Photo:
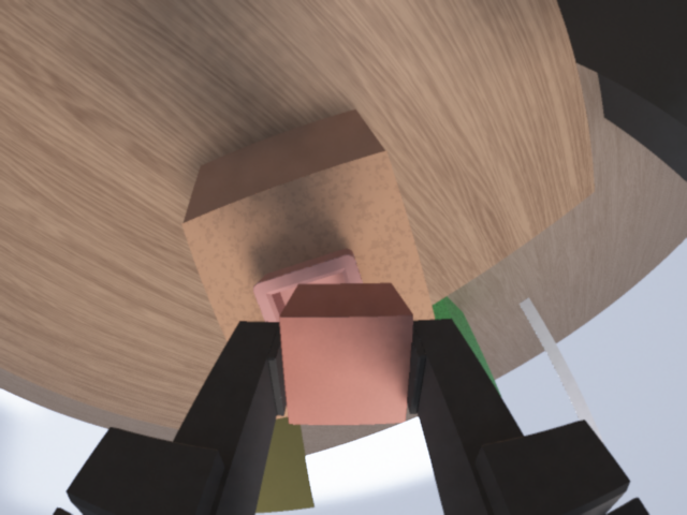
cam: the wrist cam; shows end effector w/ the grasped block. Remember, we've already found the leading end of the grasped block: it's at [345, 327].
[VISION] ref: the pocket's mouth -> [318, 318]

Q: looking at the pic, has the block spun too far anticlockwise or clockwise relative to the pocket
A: clockwise

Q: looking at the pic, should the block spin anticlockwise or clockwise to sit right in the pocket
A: anticlockwise

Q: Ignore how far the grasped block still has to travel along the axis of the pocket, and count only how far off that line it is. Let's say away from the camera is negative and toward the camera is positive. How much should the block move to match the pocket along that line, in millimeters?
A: -9.7 mm

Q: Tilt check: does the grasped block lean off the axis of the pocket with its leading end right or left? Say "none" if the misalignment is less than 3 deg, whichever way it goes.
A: none

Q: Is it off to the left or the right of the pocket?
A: right
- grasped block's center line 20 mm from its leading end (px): [345, 347]
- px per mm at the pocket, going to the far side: 1.8
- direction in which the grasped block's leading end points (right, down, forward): [0.00, -0.15, 0.99]
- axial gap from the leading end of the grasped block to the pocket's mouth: 32.3 mm
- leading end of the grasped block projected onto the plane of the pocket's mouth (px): [344, 302]
